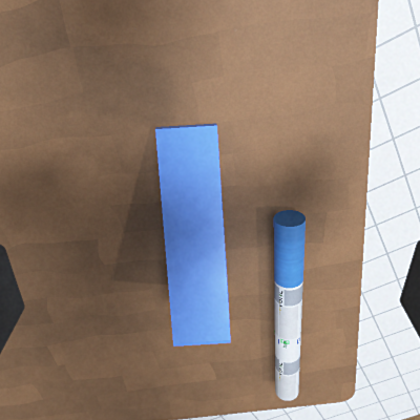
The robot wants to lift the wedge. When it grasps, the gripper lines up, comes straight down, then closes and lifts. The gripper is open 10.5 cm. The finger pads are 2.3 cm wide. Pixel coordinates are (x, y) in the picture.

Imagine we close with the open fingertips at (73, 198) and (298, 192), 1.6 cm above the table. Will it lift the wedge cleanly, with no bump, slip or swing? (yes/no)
yes
